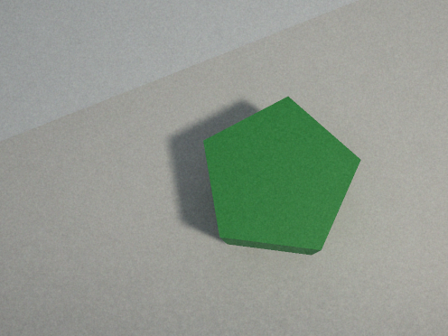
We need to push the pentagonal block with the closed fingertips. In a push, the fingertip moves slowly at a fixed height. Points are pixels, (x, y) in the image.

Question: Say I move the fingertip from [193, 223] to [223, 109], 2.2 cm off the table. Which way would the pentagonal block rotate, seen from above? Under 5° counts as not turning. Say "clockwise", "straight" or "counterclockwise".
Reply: clockwise
